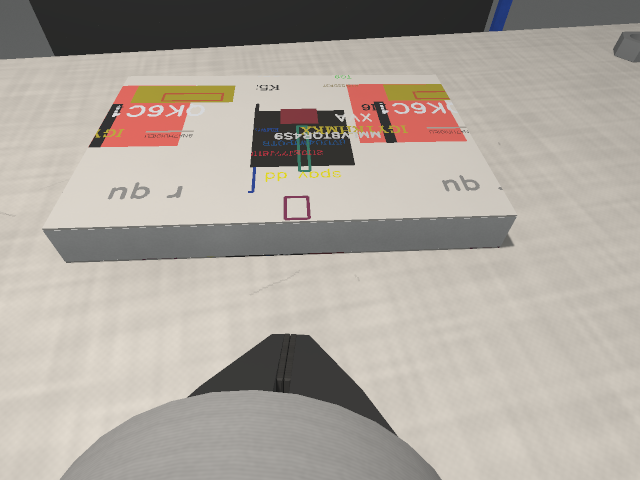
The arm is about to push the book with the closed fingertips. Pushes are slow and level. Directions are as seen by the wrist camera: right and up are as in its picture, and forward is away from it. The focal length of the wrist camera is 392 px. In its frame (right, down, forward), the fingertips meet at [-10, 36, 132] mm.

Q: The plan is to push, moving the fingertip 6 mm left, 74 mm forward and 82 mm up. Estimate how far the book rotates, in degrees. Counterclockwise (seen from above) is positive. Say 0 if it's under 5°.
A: 0
